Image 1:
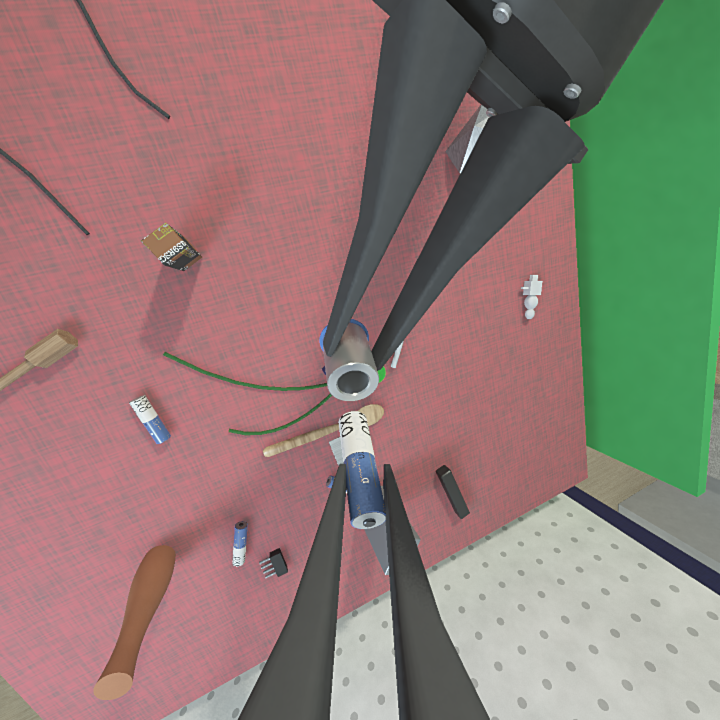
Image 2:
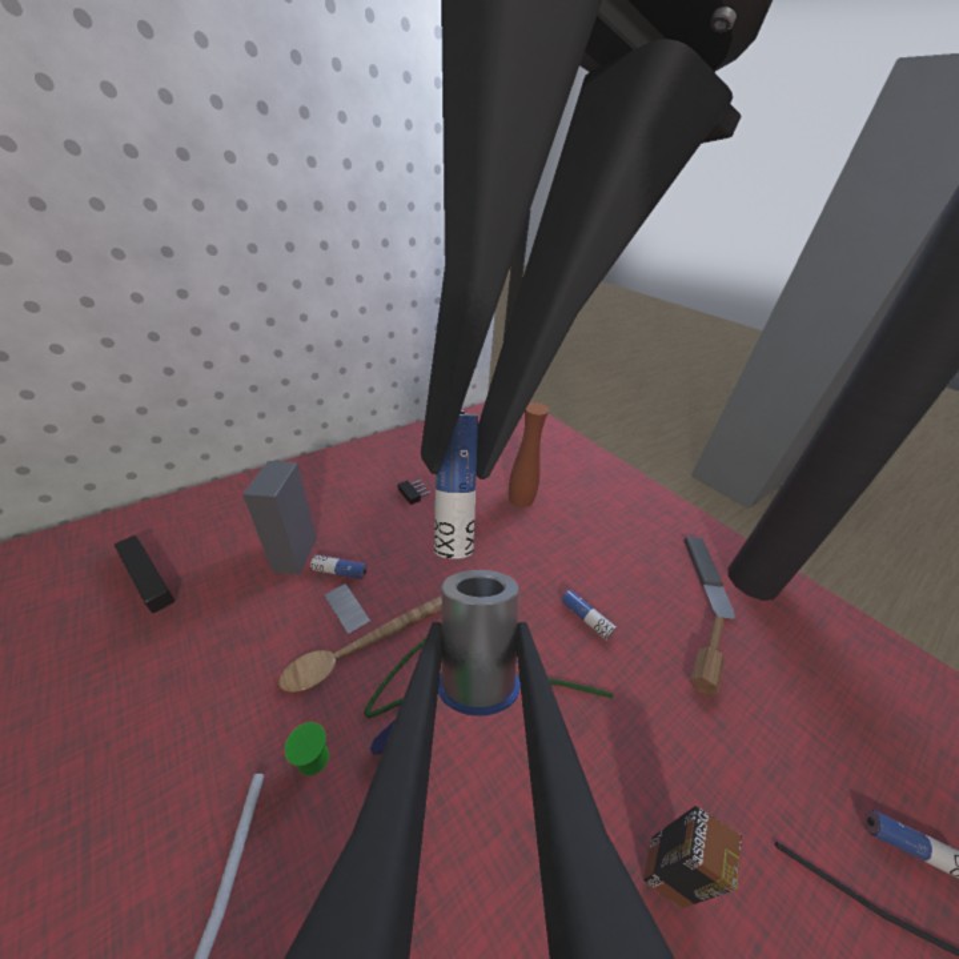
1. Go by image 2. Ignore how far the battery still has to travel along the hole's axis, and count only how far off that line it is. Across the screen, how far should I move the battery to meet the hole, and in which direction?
9.2 mm to the right
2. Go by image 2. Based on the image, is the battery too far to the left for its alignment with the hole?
Yes
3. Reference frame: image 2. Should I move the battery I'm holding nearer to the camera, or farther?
I should move it nearer.
